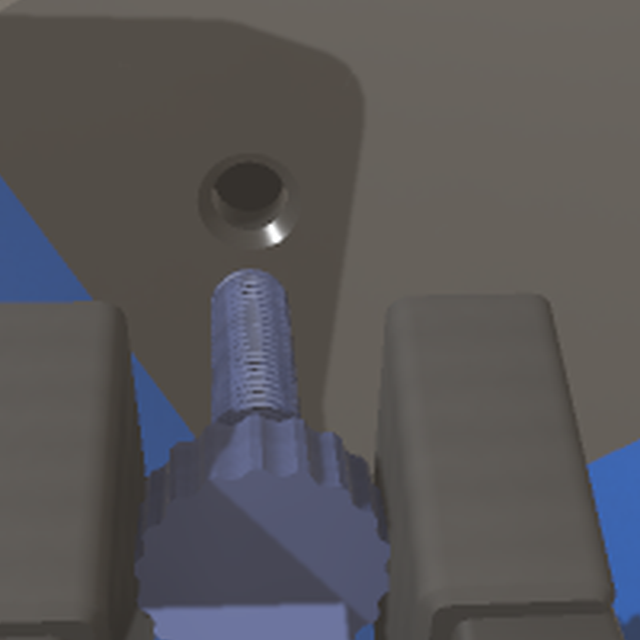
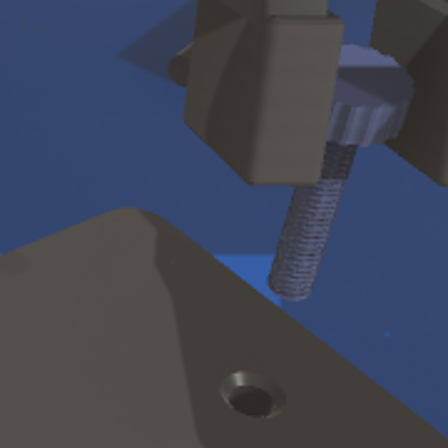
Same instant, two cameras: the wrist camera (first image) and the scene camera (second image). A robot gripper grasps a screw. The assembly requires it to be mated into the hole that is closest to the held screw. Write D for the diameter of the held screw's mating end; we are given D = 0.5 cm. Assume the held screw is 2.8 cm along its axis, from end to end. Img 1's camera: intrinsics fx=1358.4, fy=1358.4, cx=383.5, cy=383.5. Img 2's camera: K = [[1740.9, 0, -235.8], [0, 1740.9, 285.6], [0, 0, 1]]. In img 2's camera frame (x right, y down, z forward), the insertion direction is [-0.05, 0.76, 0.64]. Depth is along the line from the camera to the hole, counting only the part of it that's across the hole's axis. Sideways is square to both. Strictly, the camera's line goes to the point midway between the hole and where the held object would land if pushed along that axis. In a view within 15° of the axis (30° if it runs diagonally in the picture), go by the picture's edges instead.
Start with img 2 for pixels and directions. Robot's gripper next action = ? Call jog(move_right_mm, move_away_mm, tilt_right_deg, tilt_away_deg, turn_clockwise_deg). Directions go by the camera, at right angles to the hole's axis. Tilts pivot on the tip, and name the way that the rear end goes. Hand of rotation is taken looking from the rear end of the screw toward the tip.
jog(-0.2, -0.1, 0, 0, 0)
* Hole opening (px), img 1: (249, 202)
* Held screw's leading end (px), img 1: (250, 302)
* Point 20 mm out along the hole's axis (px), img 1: (254, 328)
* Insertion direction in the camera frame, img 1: [-0.10, -0.50, 0.86]
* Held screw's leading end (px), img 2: (289, 287)
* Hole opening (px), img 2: (253, 394)
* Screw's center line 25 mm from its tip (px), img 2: (346, 100)
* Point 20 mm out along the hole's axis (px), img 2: (295, 262)
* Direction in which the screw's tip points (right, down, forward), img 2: [-0.04, 0.76, 0.64]
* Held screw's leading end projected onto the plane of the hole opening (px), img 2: (254, 394)
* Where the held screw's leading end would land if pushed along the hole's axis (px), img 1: (247, 202)
